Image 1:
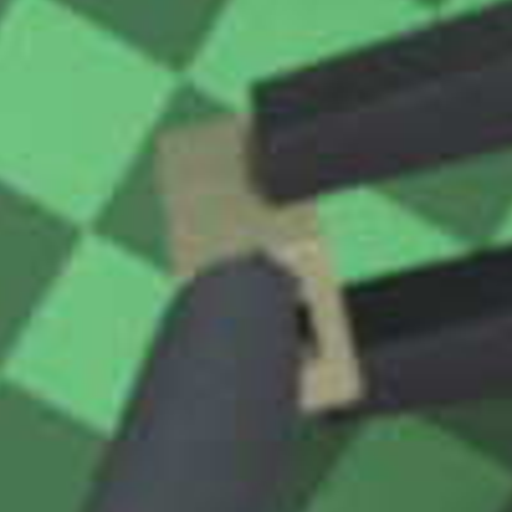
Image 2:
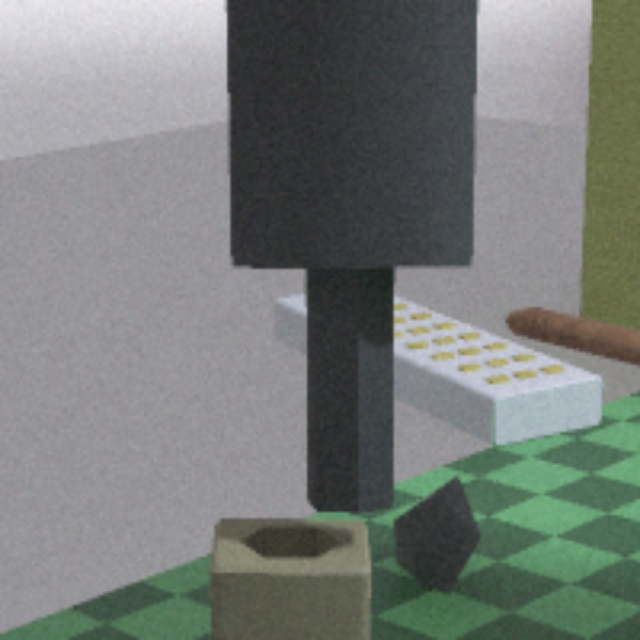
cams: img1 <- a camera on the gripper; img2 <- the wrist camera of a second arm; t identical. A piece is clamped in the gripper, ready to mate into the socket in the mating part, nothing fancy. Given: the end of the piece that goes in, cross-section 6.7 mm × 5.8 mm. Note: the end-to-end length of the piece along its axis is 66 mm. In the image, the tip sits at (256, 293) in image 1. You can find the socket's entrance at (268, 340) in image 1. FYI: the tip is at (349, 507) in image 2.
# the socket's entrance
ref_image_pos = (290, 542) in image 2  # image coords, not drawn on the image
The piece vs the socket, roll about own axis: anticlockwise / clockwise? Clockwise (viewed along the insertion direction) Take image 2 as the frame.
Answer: Clockwise
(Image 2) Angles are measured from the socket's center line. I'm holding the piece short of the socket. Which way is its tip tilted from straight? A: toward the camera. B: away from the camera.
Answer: A
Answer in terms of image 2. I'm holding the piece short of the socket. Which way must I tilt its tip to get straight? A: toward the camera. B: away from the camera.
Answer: B
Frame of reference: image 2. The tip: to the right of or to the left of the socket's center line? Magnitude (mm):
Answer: 4.4 mm right
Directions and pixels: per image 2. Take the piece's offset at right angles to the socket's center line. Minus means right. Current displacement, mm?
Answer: -4.4 mm
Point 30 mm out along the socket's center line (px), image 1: (302, 505)
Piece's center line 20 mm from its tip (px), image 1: (214, 414)
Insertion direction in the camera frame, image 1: [-0.03, -0.45, 0.89]
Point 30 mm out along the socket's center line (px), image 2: (294, 123)
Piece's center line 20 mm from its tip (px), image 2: (349, 227)
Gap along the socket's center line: 2.9 mm
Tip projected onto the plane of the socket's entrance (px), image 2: (349, 543)
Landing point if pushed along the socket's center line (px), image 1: (254, 280)
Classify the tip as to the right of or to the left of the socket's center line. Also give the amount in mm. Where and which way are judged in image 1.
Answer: 0.1 mm left
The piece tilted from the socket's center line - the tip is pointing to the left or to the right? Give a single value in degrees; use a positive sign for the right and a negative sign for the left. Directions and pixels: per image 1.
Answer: +11
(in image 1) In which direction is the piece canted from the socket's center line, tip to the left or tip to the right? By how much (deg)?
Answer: 11° right
